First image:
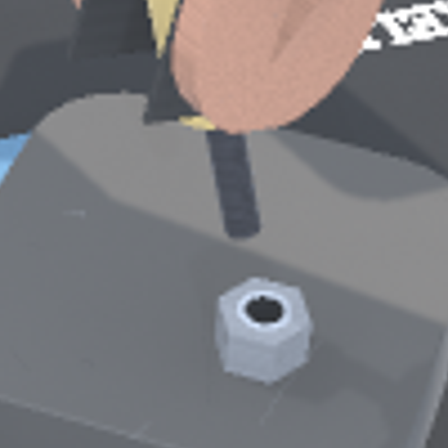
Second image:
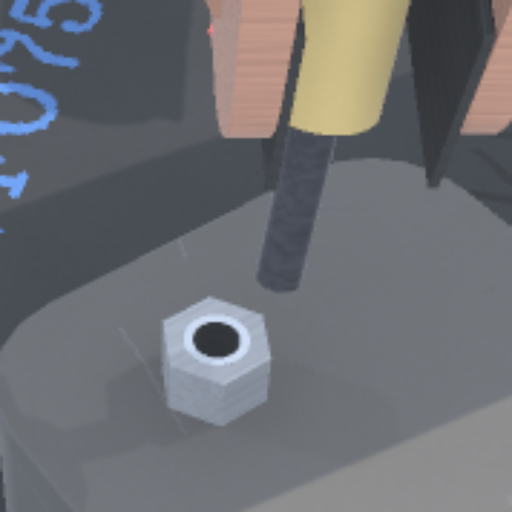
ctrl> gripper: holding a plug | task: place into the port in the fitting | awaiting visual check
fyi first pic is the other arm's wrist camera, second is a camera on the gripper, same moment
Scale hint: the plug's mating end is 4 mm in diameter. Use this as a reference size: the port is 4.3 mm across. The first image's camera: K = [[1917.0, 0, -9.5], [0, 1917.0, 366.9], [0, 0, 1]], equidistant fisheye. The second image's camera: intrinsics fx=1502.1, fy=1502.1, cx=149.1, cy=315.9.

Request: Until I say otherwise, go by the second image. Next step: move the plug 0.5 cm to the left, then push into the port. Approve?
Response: Not yet. Swing the plug's back end 6° to the left and 10° toward the viewer, pivoting on its tip. Then make that move, and slide it straight in.
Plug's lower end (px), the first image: (243, 231)
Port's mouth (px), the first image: (264, 310)
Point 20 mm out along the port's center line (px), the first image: (279, 166)
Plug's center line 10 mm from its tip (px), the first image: (229, 159)
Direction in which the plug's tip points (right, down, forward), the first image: [0.22, 0.69, 0.69]
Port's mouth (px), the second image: (216, 339)
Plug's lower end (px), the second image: (277, 283)
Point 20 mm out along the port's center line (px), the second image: (227, 175)
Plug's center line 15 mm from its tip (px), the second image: (311, 134)
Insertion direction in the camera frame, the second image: [-0.01, 0.67, 0.75]
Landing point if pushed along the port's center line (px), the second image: (270, 341)
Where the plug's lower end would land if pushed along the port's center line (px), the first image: (238, 283)

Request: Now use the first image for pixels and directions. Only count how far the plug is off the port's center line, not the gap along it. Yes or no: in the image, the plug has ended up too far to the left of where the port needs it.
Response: Yes

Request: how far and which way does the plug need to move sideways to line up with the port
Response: 3 mm right
